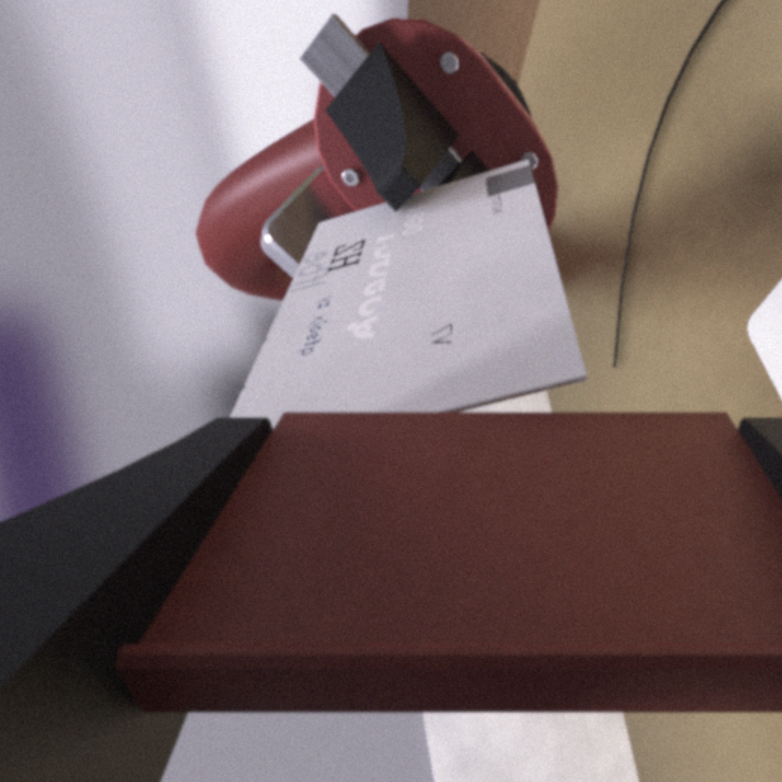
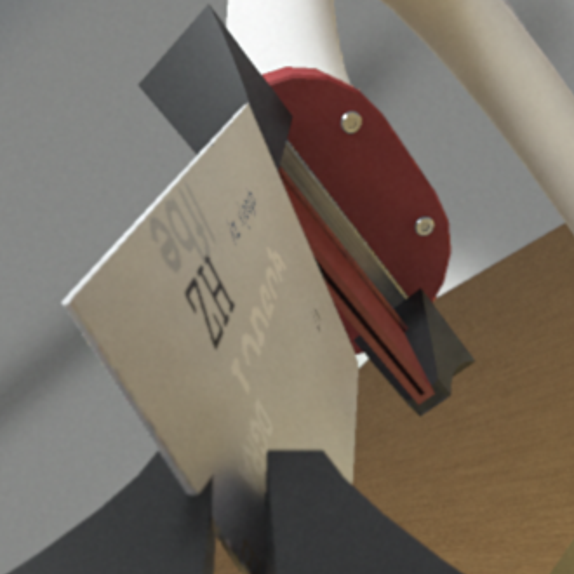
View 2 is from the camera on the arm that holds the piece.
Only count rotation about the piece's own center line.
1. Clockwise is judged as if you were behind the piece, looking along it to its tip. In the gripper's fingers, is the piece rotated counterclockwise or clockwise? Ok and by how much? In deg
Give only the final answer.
28° counterclockwise
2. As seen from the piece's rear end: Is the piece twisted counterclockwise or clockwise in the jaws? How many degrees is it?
28° counterclockwise
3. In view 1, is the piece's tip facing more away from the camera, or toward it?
Toward
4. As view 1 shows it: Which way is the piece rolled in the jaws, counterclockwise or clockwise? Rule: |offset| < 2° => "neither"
Clockwise
